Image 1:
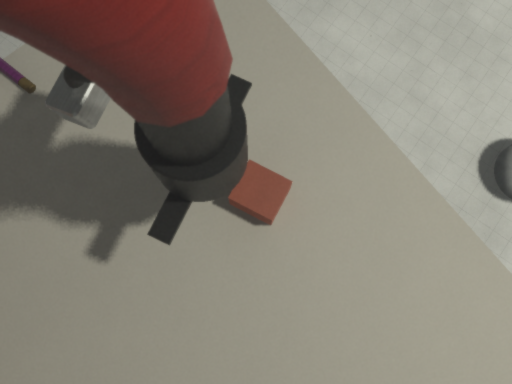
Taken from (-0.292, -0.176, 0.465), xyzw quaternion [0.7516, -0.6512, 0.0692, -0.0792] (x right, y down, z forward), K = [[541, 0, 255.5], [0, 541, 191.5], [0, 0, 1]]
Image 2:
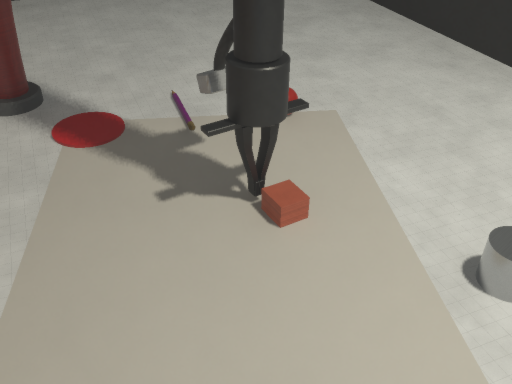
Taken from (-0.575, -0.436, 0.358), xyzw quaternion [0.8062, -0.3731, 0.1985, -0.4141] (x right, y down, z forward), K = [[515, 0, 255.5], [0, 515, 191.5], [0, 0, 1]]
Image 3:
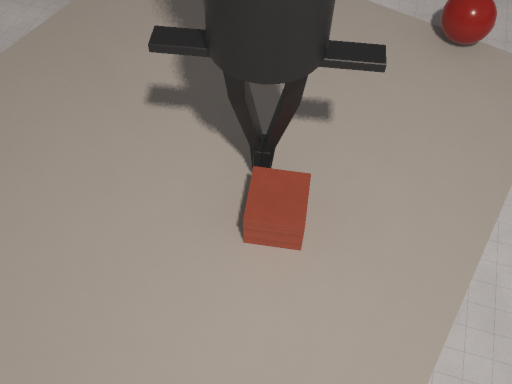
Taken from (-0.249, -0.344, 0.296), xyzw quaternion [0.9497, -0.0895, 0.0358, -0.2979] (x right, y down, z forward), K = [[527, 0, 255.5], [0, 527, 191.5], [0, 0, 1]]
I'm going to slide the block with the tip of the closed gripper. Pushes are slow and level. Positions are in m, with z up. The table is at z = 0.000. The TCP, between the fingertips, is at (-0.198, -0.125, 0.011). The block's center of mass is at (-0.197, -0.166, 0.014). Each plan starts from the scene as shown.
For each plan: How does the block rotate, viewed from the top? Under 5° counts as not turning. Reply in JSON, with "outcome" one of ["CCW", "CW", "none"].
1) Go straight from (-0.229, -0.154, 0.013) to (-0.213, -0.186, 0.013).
{"outcome": "CCW"}
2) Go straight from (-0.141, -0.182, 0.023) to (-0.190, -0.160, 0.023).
{"outcome": "CCW"}
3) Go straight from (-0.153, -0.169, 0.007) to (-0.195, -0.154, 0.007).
{"outcome": "CCW"}
